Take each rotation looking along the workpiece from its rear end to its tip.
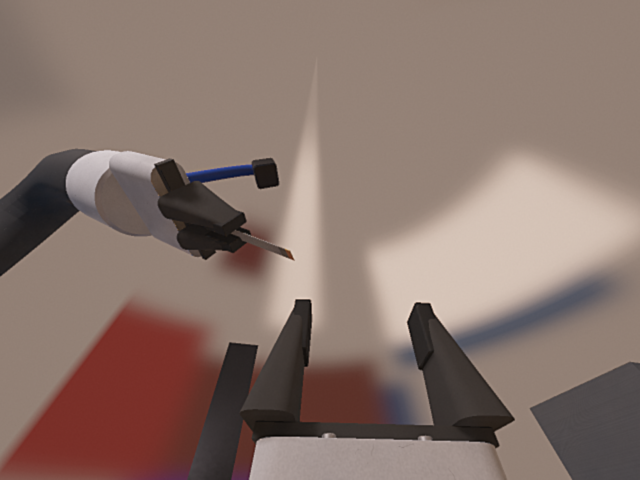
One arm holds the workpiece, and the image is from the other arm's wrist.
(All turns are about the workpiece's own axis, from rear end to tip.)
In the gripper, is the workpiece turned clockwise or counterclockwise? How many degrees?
13° clockwise
